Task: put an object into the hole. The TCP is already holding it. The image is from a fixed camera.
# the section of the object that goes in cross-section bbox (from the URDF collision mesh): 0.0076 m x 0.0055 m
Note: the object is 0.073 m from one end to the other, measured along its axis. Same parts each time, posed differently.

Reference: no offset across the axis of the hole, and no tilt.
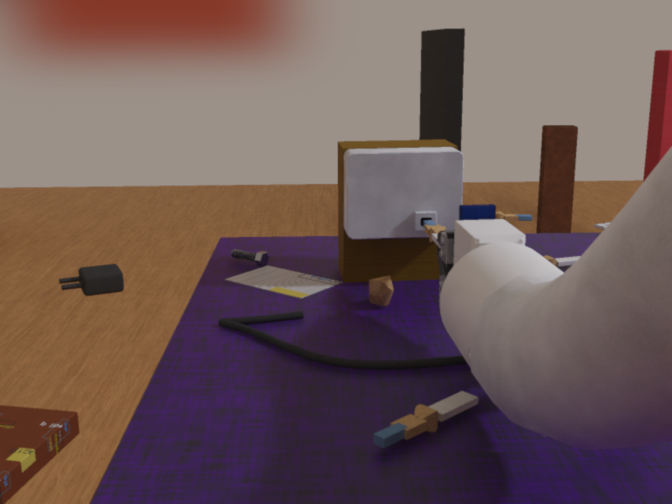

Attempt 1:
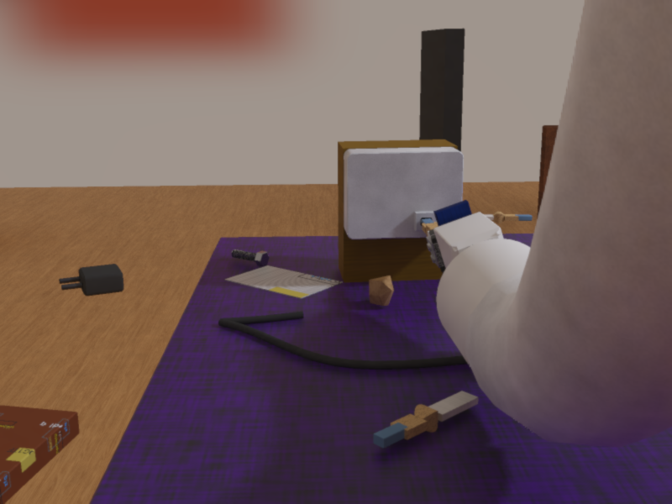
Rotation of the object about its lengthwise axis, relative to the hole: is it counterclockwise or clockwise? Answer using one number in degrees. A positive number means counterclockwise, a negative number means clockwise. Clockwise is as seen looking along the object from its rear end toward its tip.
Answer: 5
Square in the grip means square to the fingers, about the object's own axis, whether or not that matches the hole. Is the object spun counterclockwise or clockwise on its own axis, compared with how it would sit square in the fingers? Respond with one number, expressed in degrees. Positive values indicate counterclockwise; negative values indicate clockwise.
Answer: -13
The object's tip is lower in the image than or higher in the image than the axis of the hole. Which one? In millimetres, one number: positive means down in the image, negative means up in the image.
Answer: 0.2
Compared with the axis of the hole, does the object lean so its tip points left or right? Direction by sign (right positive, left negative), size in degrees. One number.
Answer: 2
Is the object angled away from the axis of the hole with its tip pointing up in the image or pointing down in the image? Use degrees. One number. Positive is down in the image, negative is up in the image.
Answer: 2
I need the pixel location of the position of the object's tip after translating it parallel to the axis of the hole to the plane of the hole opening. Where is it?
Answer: (426, 222)

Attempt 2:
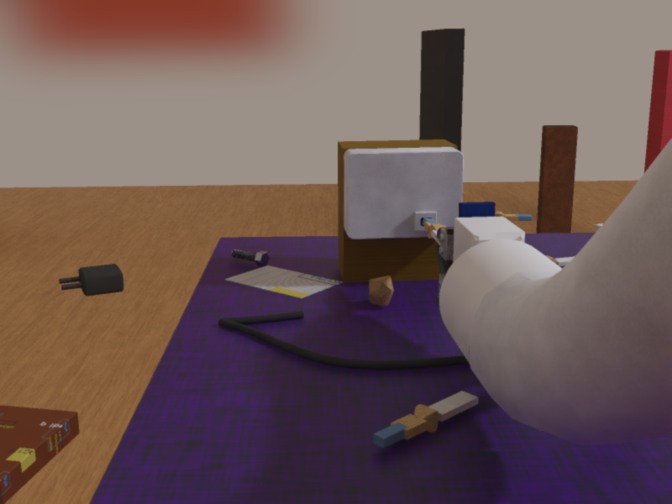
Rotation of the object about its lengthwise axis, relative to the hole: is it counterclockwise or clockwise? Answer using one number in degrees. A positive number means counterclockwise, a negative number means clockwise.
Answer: -10
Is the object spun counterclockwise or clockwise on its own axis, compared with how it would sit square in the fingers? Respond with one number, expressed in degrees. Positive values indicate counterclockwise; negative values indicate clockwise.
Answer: -10
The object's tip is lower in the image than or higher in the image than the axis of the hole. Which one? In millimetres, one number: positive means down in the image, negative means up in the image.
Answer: -1.5
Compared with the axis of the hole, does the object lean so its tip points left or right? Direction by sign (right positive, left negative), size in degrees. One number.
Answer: 0
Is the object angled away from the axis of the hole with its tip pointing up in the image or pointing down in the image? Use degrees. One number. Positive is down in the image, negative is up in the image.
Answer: 0
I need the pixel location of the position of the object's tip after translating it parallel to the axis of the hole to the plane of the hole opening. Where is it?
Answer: (426, 220)

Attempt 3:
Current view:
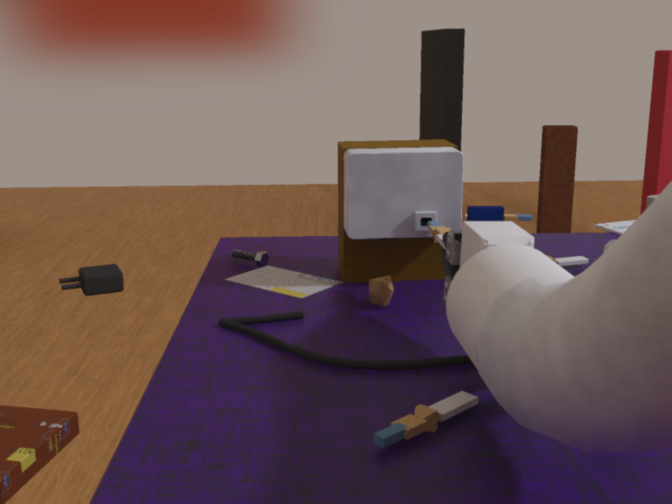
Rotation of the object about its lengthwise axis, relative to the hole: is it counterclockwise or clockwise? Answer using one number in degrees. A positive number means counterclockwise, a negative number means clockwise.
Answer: -2
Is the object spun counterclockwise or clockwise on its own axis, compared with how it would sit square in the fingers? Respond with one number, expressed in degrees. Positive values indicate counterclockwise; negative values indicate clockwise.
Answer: 0
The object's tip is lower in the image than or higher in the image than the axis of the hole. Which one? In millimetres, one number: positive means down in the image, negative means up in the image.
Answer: 0.2
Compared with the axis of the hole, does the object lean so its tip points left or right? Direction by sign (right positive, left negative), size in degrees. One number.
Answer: 0
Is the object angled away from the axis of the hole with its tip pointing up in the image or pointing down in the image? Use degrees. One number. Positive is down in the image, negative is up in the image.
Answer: 0
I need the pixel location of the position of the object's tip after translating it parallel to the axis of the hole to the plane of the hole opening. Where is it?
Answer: (429, 221)

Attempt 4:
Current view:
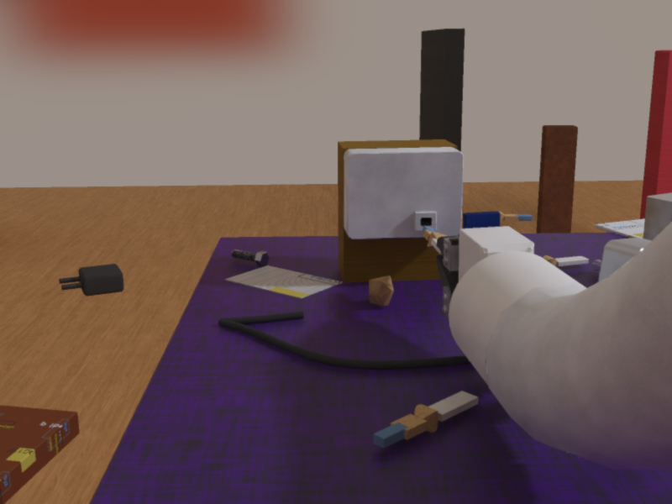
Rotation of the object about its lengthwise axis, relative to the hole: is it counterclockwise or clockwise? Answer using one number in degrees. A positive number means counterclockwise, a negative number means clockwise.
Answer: -17
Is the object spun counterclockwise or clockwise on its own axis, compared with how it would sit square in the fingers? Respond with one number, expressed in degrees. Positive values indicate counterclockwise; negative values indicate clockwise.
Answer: -18
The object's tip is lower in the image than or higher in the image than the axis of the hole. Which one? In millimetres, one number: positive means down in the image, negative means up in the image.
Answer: 2.4
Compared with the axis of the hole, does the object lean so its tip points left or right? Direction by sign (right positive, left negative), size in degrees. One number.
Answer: 0
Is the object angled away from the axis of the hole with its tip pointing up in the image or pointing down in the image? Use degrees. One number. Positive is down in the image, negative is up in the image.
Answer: 0
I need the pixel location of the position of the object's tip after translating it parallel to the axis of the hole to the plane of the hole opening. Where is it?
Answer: (422, 224)

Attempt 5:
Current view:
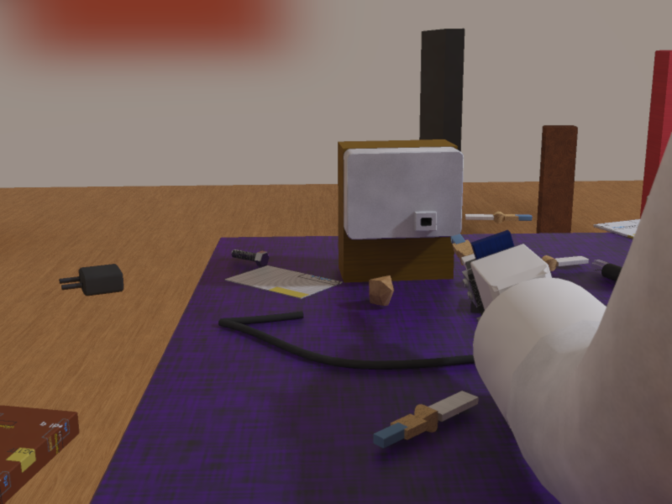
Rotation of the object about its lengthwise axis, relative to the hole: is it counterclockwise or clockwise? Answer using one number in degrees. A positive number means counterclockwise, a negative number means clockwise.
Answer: 15
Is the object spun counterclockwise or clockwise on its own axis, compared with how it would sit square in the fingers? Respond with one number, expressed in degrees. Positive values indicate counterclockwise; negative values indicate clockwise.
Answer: -4
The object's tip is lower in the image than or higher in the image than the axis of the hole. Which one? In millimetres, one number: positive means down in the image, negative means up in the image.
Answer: -1.7
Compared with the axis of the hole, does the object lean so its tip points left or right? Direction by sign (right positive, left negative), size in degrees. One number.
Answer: 1
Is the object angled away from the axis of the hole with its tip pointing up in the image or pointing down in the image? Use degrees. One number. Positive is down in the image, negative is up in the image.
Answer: -4
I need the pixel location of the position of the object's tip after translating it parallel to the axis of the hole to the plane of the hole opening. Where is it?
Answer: (437, 219)
